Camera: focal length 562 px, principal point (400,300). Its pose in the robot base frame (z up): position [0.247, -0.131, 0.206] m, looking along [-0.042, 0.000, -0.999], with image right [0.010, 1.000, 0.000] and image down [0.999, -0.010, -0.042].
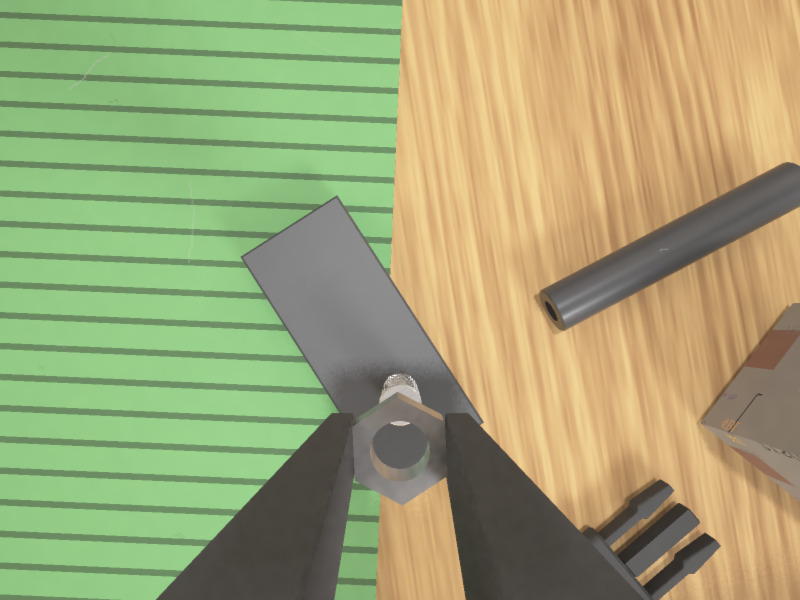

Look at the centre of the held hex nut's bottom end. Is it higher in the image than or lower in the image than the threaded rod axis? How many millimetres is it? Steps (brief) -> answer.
Leading end at (399,441), threaded rod at (400,404)
Gap along the axis ≈ 28.7 mm
Pushed straight on, it lands at (399,419)
Its miss has a component of 14.5 px toward the bottom of the picture
Scale that way ≈ 3.64 px/mm
Offset = 14.5 / 3.64 = 4.0 mm
Answer: lower, 4.0 mm
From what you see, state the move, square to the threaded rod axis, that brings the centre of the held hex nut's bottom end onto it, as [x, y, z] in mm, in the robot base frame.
[-4.0, 0.1, 0.0]
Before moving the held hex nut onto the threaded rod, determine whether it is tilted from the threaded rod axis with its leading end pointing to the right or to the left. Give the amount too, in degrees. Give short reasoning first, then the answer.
Leading end at (399,441)
10 mm back along its center line: (399,451)
If it were straight, that would be at (399,451)
The difference has a component of 0.1 px to the left
At about 4.82 px/mm, that's 0.1 / 4.82 = 0.0 mm
Its tail end leans asin(0.0 / 10) = 0° that way
Answer: 0°
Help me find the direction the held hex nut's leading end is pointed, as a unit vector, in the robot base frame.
[0.00, 0.00, -1.00]
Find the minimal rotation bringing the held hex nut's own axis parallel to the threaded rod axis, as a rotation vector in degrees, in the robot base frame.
[0, 0, 0]
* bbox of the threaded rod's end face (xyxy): [379, 384, 420, 425]
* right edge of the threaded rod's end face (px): (421,404)
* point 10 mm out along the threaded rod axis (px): (400,410)
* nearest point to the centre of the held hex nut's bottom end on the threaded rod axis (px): (400,423)
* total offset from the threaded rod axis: 4.0 mm
